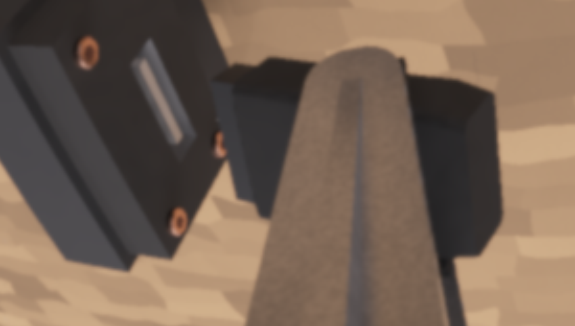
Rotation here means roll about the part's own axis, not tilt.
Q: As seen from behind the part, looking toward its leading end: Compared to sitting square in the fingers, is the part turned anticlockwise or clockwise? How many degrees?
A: 15 degrees clockwise

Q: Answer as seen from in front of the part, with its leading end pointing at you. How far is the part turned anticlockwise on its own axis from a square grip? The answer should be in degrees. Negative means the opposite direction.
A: 15

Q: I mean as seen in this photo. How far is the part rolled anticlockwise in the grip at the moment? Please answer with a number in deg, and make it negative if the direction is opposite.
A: -15

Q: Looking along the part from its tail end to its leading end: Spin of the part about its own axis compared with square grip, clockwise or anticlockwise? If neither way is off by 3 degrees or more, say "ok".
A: clockwise
